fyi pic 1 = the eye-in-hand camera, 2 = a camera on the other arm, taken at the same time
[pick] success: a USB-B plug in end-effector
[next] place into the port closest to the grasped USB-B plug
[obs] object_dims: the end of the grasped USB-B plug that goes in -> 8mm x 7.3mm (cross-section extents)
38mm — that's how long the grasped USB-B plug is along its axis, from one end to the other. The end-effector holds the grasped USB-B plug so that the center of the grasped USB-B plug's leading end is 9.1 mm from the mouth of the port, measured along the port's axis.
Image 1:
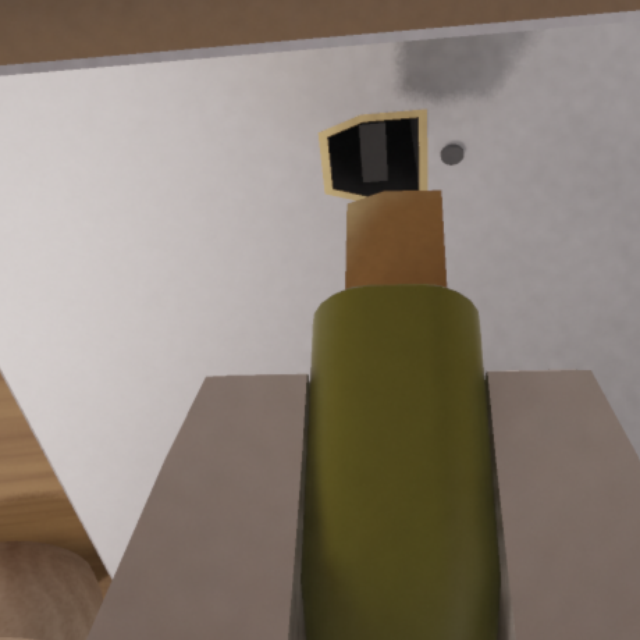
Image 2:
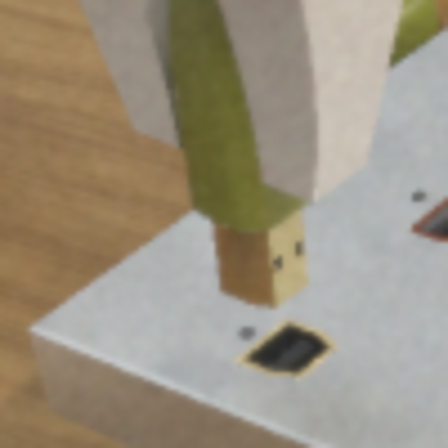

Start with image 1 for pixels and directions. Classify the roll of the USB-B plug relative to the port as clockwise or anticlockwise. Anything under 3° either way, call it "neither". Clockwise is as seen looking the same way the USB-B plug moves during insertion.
neither

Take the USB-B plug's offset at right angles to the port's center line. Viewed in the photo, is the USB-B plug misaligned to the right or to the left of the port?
Right

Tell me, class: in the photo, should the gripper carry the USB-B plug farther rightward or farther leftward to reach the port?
It should carry it farther leftward.

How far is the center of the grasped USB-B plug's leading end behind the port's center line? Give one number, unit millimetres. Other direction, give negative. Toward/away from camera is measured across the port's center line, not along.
-0.8

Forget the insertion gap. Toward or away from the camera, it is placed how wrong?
Too much toward the camera
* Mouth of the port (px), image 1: [374, 159]
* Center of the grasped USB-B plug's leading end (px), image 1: [394, 226]
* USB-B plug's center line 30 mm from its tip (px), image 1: [400, 568]
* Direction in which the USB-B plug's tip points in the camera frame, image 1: [0.01, -0.79, 0.61]
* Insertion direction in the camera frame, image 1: [-0.05, -0.79, 0.61]
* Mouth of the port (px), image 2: [290, 350]
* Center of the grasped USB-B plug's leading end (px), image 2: [268, 286]
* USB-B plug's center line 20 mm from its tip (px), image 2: [251, 132]
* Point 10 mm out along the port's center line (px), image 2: [278, 278]
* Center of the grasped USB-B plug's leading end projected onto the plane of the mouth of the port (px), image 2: [279, 352]
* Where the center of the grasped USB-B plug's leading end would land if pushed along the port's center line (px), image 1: [385, 151]

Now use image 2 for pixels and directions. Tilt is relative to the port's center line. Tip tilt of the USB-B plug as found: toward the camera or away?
As found, the tip is tilted 3° away from the camera.

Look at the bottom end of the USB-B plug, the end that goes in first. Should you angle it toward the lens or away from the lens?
toward

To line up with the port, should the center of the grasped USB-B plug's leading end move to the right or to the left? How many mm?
Right, 1.3 mm
